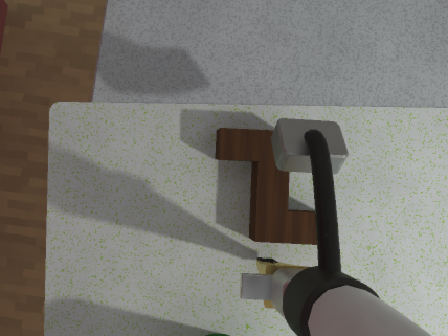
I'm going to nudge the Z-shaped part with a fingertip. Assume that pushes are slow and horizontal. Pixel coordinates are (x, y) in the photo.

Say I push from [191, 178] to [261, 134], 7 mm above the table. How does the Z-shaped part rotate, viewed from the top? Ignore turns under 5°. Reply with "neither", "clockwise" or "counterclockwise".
clockwise
